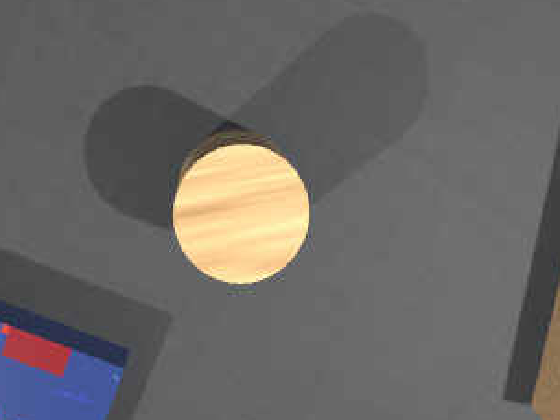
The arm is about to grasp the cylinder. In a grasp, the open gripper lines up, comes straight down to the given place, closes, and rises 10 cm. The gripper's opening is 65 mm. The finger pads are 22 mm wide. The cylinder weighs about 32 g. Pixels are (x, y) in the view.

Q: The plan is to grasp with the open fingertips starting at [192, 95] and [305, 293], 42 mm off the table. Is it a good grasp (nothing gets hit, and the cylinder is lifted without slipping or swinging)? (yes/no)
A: yes
